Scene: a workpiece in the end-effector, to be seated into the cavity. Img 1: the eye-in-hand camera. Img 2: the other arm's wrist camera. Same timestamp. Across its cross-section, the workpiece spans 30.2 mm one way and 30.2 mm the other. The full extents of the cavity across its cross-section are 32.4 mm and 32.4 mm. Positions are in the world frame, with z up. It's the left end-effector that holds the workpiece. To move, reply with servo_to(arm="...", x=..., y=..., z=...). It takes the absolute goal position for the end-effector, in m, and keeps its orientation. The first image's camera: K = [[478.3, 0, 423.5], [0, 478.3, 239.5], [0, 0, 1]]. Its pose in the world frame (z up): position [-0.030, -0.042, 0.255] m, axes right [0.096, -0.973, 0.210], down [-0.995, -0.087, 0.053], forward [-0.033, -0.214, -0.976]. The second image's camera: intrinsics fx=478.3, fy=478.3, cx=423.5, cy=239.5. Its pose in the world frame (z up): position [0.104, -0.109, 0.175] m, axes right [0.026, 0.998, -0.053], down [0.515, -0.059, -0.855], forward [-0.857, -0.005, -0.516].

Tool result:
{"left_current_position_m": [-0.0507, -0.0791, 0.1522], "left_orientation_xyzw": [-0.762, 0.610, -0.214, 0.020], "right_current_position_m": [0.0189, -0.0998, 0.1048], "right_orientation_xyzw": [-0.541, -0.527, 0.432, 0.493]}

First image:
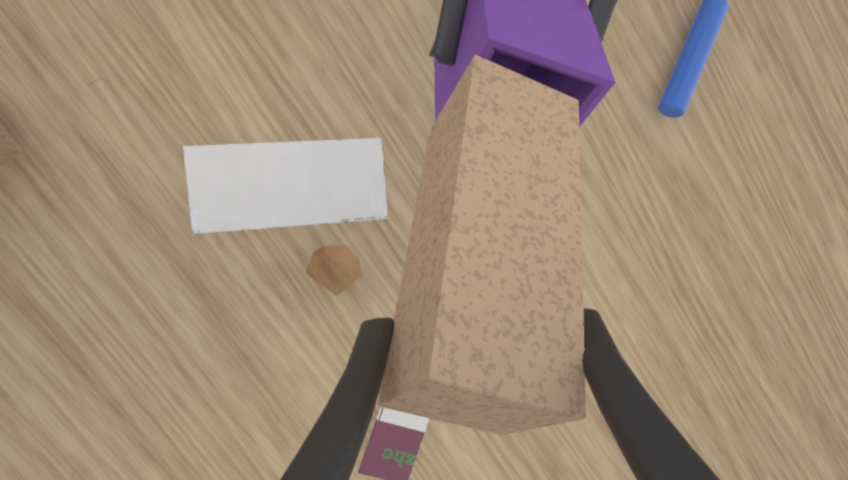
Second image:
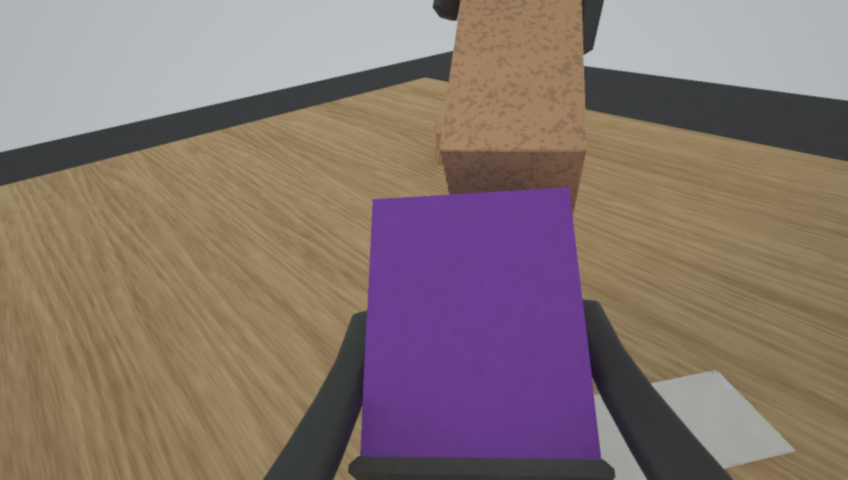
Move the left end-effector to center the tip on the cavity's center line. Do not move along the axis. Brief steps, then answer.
Now at [-0.0507, -0.0791, 0.1522]
Move by [-0.0033, -0.0089, -0.0035]
x: -0.0507 - 0.0033 = -0.0540
y: -0.0791 - 0.0089 = -0.0880
z: 0.1522 - 0.0035 = 0.1487
=> servo_to(arm="left", x=-0.0540, y=-0.0880, z=0.1487)
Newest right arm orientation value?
[-0.541, -0.527, 0.432, 0.493]
